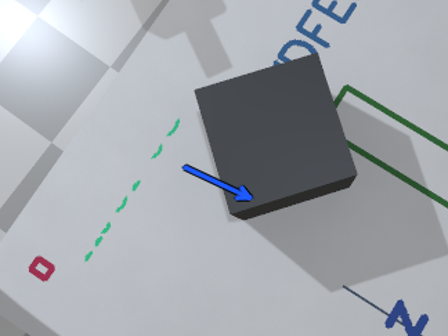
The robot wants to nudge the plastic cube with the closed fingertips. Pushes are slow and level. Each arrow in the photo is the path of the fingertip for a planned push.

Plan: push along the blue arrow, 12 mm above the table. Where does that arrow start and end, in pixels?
From (185, 167) to (249, 197)

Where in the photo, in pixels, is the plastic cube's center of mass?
(277, 142)

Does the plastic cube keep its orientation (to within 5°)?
No
